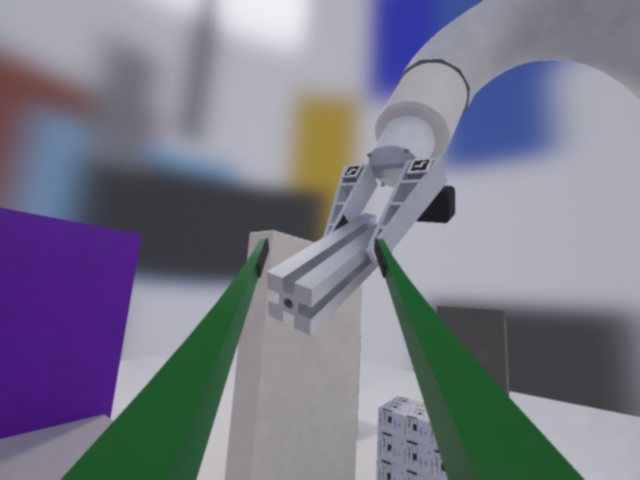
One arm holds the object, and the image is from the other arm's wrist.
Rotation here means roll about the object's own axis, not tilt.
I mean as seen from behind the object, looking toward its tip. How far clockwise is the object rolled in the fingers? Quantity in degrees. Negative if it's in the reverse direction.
-12.7
